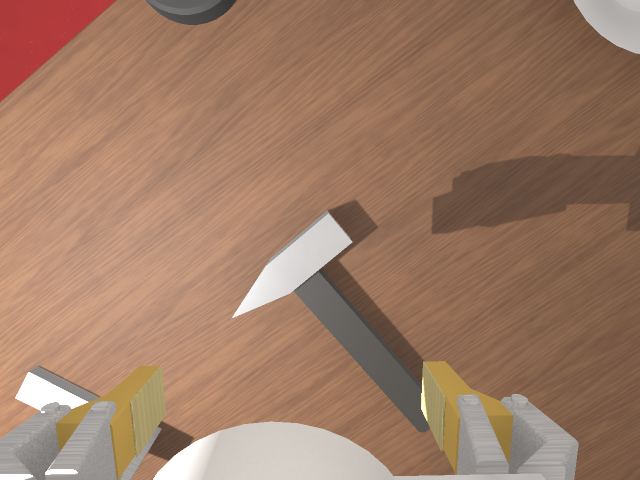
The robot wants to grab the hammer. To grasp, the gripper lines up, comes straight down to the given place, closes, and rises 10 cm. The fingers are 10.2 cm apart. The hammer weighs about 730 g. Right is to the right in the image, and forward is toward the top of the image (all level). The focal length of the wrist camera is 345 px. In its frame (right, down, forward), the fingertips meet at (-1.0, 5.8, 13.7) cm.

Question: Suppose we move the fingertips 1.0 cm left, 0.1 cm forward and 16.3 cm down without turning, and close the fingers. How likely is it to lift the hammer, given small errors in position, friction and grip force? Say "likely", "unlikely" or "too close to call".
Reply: too close to call

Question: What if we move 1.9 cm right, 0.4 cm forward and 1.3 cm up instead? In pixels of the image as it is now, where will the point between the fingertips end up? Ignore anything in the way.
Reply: (344, 398)

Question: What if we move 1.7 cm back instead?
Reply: (294, 426)

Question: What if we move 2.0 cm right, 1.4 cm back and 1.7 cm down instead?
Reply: (339, 392)
